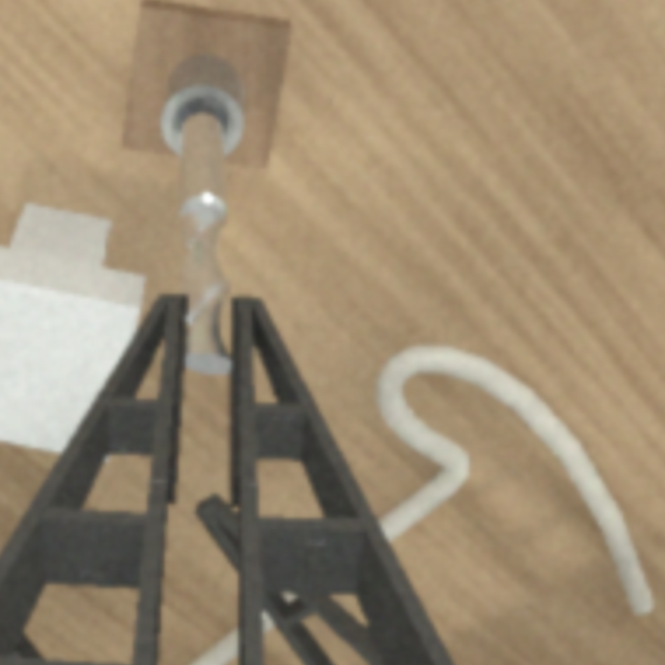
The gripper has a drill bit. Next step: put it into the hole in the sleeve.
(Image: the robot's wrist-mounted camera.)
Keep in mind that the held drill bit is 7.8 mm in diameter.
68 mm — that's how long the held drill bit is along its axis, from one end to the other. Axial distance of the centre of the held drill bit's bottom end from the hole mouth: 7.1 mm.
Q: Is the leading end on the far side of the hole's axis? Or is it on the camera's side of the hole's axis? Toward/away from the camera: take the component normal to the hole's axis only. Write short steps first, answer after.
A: Leading end at (201, 130), hole at (202, 124)
Gap along the axis ≈ 7.1 mm
Pushed straight in, it lands at (202, 116)
Its miss has a component of 7.5 px towards the camera
Scale that way ≈ 4.84 px/mm
Offset = 7.5 / 4.84 = 1.5 mm
Answer: Camera's side

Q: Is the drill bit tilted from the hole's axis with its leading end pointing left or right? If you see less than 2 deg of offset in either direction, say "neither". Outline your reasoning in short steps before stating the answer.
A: Leading end at (201, 130)
50 mm back along its center line: (206, 287)
If it were straight, that would be at (192, 257)
The difference has a component of 15.7 px right
At about 6.79 px/mm, that's 15.7 / 6.79 = 2.3 mm
Its rear end leans asin(2.3 / 50) = 3° that way, so its leading end points left
Answer: Left

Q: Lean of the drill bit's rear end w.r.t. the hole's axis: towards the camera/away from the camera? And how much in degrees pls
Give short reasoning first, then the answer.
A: Leading end at (201, 130)
50 mm back along its center line: (206, 287)
If it were straight, that would be at (192, 257)
The difference has a component of 30.0 px away from the camera
At about 5.94 px/mm, that's 30.0 / 5.94 = 5.1 mm
Its rear end leans asin(5.1 / 50) = 6° that way, so its leading end points towards the camera
Answer: 6 deg away

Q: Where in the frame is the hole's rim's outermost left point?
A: (176, 122)

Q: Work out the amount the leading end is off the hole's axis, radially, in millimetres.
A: 1.5
